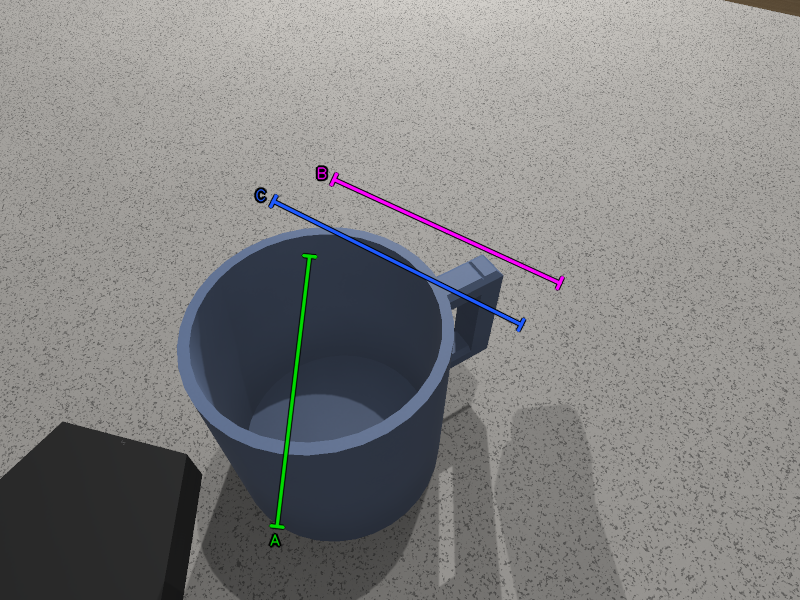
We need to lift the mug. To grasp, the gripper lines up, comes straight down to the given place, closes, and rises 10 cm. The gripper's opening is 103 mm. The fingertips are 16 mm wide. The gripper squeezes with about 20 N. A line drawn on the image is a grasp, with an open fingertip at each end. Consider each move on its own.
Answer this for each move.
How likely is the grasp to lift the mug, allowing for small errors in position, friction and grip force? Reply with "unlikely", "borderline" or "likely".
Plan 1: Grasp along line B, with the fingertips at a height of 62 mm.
unlikely
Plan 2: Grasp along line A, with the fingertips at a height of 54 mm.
likely
